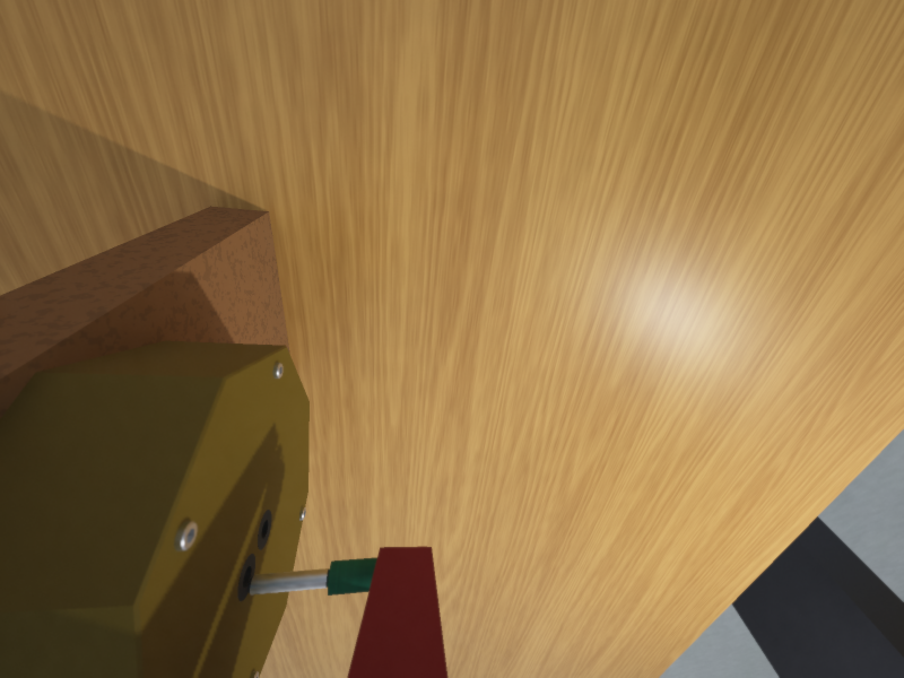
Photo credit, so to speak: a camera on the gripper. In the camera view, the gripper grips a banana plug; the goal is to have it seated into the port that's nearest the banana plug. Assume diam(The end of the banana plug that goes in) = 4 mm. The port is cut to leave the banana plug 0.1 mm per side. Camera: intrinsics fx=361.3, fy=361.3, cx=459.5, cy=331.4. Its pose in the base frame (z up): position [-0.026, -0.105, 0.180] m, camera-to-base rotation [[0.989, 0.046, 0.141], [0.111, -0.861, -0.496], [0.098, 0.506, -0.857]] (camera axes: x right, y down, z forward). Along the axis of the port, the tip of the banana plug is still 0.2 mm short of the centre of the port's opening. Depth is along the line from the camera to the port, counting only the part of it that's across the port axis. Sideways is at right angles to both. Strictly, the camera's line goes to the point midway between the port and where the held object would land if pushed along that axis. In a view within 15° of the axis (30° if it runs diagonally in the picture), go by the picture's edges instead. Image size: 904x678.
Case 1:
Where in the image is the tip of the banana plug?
(250, 584)

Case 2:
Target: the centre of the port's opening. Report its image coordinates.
(247, 576)

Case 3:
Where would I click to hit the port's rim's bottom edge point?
(244, 588)

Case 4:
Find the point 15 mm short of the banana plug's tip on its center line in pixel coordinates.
(317, 578)

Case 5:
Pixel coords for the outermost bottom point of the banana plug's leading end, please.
(248, 591)

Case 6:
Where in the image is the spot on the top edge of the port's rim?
(249, 565)

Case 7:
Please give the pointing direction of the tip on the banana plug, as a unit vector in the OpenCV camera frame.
[-0.98, -0.04, -0.19]

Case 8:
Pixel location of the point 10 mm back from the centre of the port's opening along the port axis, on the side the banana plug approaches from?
(292, 574)

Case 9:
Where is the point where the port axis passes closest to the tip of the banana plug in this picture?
(248, 576)

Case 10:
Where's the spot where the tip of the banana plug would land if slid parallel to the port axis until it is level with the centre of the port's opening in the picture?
(249, 584)

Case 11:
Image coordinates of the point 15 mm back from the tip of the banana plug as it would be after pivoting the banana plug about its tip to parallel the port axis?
(316, 581)

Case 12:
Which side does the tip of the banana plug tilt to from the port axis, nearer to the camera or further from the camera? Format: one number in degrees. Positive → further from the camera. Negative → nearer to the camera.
-2.0

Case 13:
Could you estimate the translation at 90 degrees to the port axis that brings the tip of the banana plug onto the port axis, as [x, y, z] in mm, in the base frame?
[0.0, 3.3, -0.2]

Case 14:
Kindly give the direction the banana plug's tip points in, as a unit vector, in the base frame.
[-1.00, 0.02, 0.05]

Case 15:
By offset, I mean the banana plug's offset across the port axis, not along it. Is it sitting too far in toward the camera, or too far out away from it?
Too far out away from it

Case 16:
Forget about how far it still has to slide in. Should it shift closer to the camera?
Yes

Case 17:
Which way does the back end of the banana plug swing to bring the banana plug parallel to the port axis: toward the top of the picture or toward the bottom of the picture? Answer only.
Down

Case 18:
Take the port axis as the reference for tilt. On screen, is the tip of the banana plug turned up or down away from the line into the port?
down

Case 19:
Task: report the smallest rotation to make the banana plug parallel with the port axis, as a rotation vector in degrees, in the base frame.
[0, -3, 1]

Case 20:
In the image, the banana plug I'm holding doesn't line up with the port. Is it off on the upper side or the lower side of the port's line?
lower
